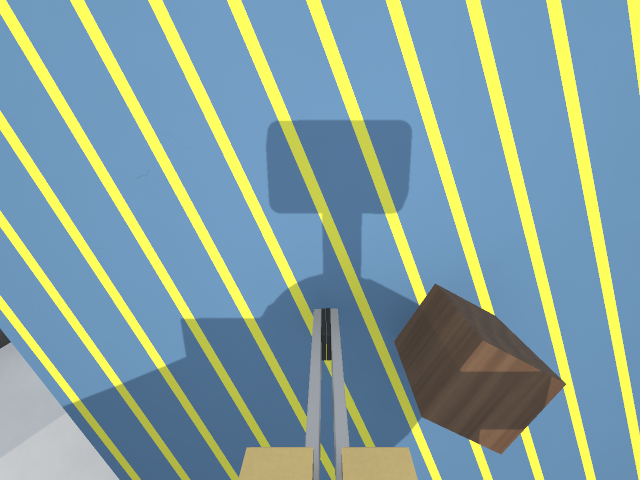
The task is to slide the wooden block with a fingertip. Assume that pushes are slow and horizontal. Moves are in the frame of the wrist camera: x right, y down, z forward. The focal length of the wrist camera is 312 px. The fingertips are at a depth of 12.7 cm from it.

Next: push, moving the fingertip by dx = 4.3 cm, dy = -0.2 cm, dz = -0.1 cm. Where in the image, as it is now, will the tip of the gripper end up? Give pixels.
(432, 314)

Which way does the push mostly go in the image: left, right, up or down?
right

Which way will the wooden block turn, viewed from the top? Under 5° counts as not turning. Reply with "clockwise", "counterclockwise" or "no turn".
clockwise

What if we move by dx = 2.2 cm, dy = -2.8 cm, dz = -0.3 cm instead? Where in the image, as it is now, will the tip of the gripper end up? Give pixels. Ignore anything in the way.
(380, 252)

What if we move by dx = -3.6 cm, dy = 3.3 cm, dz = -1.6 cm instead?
(225, 423)

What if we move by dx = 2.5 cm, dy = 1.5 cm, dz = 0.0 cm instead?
(387, 357)
